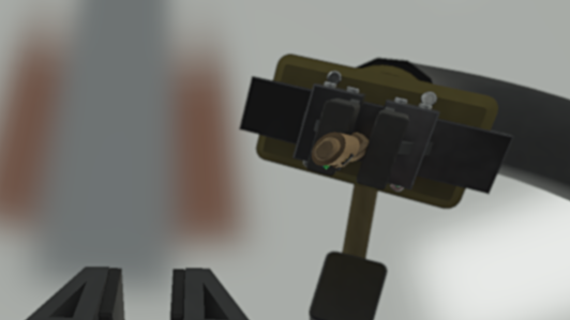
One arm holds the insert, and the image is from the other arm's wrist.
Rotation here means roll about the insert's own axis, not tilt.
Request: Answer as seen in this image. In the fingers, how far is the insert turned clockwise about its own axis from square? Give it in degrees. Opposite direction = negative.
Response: 31
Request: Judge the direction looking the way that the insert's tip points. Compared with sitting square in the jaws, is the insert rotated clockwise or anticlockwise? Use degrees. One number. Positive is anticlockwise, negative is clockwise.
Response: 31
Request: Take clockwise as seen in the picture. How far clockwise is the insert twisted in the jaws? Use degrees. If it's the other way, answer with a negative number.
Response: 31
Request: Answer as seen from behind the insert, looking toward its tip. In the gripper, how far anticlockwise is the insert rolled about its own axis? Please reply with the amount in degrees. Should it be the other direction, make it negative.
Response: 31
